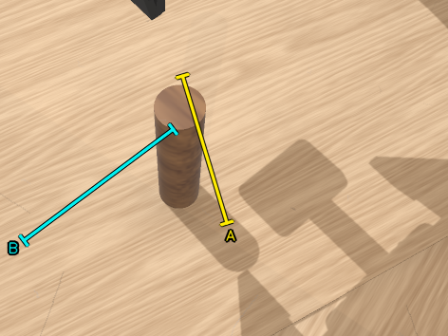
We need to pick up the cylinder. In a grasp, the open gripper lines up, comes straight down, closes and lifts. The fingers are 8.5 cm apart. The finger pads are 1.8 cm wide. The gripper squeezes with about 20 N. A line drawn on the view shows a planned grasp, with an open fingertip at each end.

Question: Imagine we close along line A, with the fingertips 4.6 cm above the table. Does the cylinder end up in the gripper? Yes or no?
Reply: Yes
